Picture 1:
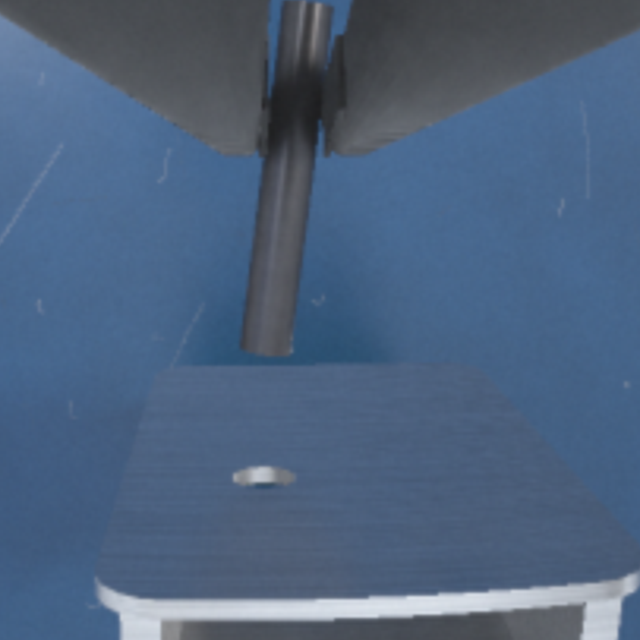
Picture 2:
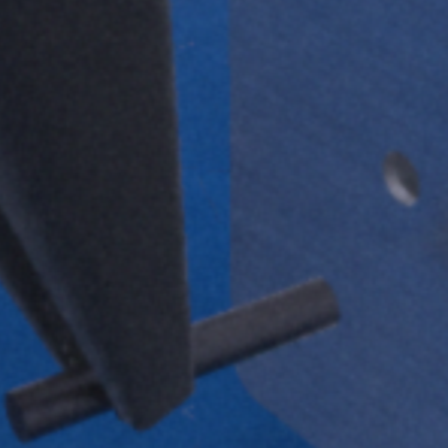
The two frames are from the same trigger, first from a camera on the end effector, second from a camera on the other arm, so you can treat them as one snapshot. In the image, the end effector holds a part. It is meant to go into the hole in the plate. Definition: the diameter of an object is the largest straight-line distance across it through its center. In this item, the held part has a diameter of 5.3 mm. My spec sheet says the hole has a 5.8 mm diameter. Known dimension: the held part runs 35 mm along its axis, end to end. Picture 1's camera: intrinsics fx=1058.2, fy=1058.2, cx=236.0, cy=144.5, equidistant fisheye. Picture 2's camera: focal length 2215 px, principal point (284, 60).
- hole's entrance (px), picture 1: (264, 477)
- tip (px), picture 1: (264, 350)
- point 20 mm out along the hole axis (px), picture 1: (264, 267)
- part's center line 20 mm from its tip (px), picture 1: (289, 155)
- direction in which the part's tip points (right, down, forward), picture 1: [-0.12, 0.99, 0.01]
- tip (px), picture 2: (326, 302)
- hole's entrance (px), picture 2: (401, 177)
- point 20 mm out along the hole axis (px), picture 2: (248, 243)
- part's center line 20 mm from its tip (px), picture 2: (156, 365)
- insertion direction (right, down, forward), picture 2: [0.78, -0.29, 0.55]
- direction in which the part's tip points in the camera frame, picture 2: [0.85, -0.27, 0.45]
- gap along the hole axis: 9.6 mm
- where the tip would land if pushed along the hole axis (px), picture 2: (395, 270)
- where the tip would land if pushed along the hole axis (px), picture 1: (264, 439)
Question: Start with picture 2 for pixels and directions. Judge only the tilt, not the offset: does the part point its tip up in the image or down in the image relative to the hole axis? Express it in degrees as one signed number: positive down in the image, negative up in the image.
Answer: +4
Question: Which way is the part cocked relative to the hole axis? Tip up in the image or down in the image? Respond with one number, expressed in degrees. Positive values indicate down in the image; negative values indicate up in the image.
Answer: +4
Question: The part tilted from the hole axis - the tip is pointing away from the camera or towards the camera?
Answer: towards
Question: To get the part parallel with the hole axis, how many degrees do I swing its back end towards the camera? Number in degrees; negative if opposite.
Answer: +6
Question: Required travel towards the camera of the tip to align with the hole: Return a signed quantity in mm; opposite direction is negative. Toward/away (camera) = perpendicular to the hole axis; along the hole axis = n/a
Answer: +7.9
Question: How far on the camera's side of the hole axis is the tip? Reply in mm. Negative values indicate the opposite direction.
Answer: -7.9
